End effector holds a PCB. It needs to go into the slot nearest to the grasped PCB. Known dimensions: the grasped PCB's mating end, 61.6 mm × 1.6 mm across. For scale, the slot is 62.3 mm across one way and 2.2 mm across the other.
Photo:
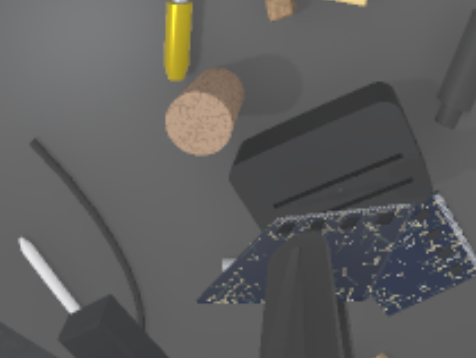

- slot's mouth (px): x=336, y=181
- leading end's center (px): x=341, y=212
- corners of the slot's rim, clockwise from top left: x=273, y=205, x=400, y=153, x=402, y=158, x=275, y=208
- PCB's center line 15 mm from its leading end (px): x=328, y=229
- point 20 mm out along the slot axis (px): x=335, y=205
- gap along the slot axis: 21 mm
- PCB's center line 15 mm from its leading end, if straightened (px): x=341, y=233
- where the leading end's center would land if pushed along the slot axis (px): x=341, y=186

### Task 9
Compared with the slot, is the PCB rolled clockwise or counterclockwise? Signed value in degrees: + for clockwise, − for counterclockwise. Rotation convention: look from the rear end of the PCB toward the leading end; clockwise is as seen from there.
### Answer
8

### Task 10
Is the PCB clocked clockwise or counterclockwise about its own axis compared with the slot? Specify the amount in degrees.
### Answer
clockwise, 8°

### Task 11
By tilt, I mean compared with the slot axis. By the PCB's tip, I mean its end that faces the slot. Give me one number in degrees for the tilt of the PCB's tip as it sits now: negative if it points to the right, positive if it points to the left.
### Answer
-20°

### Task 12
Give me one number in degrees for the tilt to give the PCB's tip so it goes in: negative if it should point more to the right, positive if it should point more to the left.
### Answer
+20°

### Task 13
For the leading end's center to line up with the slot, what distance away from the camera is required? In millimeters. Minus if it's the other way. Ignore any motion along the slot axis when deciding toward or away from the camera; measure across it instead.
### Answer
-2

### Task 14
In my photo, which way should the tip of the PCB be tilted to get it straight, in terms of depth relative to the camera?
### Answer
Toward the camera

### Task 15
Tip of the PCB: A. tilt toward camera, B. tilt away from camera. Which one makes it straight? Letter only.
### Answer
A

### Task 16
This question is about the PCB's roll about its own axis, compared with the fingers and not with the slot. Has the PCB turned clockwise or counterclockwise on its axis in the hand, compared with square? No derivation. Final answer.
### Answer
clockwise
